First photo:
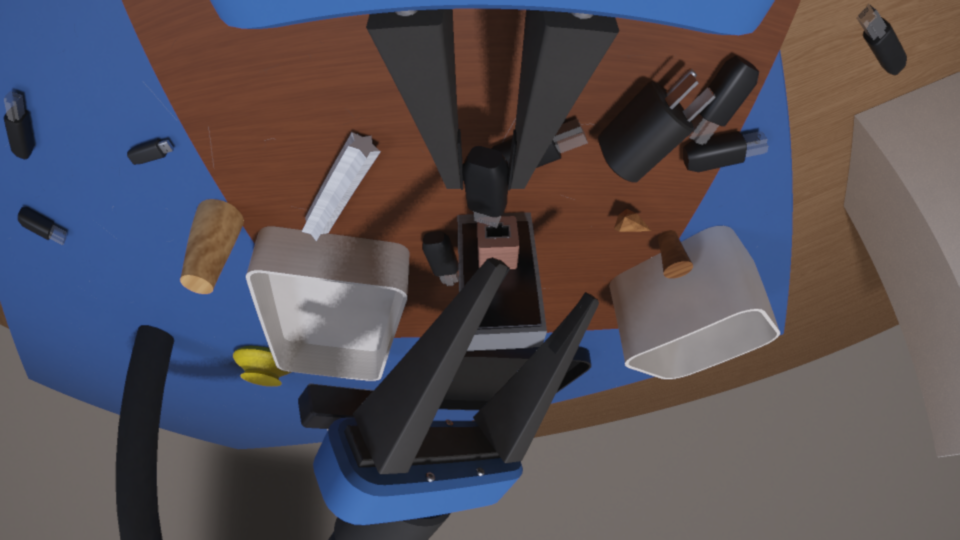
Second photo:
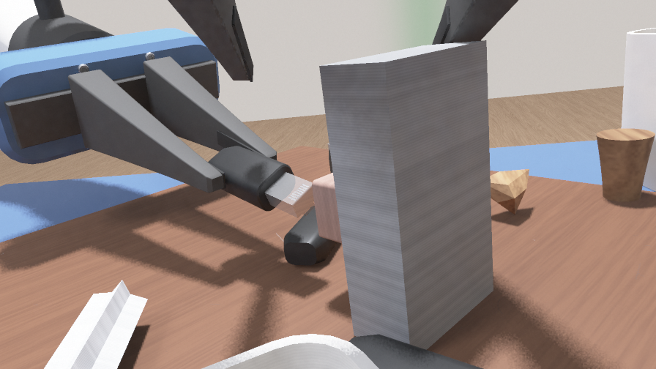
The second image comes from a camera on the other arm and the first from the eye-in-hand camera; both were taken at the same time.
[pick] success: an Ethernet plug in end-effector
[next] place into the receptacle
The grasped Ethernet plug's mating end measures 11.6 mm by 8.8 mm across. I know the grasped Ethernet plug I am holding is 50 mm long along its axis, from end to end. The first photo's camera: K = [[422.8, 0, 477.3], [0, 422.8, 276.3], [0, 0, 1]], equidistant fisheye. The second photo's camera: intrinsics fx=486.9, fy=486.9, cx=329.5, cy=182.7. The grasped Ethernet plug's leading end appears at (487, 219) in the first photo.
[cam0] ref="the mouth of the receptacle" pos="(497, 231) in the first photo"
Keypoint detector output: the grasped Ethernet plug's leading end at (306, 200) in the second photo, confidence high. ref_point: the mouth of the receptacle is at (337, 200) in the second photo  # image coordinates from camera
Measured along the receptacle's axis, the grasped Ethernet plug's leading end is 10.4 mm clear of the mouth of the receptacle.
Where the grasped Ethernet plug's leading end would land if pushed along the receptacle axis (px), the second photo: (326, 205)
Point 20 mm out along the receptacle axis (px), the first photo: (498, 206)
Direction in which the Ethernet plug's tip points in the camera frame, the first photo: [0.05, 0.37, 0.93]
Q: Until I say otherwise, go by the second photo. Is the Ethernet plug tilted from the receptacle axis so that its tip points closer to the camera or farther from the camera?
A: Farther
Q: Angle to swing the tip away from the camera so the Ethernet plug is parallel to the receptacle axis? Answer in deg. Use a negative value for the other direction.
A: -6.5
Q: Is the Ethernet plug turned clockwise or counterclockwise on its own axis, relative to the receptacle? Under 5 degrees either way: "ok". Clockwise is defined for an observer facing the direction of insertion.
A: Clockwise
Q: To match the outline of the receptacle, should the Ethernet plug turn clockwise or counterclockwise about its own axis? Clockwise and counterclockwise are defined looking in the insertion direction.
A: Counterclockwise
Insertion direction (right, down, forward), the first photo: [0.02, 0.52, 0.85]
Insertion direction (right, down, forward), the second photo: [0.69, 0.13, -0.71]
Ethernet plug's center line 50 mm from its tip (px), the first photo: (484, 157)
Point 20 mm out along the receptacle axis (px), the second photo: (299, 191)
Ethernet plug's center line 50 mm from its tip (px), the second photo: (221, 163)
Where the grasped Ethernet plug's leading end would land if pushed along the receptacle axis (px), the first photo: (487, 231)
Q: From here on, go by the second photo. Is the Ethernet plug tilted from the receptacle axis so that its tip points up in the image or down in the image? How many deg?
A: Down, 7.8 degrees
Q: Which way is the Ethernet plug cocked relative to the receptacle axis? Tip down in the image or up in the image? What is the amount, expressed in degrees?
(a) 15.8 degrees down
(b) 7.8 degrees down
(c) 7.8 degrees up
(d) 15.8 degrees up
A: b
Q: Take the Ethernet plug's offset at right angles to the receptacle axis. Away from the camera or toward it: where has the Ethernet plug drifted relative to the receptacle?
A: Toward it
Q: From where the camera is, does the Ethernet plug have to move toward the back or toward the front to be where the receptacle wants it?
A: back
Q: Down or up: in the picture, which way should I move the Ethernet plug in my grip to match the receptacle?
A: up
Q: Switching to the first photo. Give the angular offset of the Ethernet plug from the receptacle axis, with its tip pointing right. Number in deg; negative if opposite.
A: 1.2
